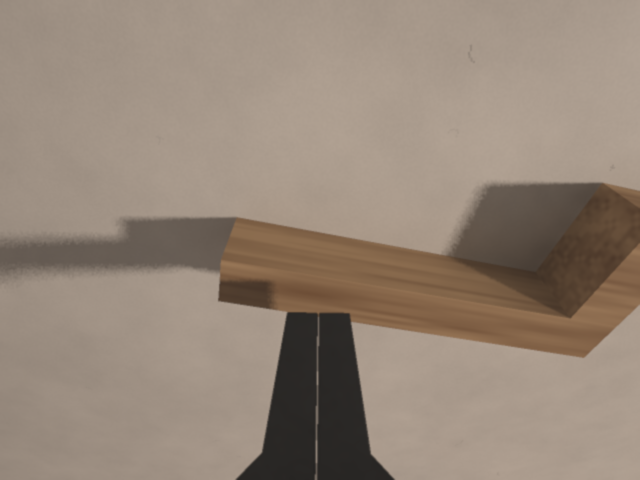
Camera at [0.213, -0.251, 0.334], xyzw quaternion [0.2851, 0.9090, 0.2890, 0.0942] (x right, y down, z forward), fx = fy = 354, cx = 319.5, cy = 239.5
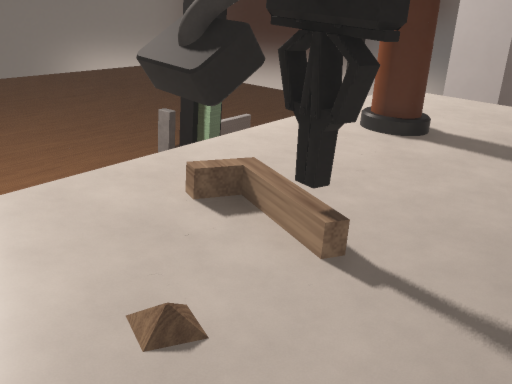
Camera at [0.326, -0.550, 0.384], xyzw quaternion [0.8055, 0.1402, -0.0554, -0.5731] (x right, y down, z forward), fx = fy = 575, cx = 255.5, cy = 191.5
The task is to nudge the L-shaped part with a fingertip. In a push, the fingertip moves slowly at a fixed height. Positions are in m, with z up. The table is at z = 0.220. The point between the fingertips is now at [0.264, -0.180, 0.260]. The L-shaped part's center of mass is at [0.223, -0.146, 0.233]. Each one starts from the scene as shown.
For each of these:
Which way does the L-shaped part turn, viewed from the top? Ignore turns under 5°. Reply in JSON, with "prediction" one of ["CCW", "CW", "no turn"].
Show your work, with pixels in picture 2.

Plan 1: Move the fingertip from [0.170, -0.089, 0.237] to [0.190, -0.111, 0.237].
Center of mass: [266, 195]
Path: [226, 160] to [240, 170]
The line of the push goes through the center of mass.
That leaves almost no lever to turn it.
Answer: {"prediction": "no turn"}

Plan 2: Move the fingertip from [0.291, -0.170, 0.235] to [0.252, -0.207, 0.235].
Center of mass: [266, 195]
Path: [350, 219] to [282, 228]
Looking along the push, its line passes 0.064 m left of the center of mass.
Pushing on the left turns it clockwise.
Answer: {"prediction": "CW"}

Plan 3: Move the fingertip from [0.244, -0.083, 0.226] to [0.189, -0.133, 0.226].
Center of mass: [266, 195]
Path: [308, 184] to [229, 191]
Looking along the push, its line passes 0.033 m right of the center of mass.
Pushing on the right turns it counterclockwise.
Answer: {"prediction": "CCW"}
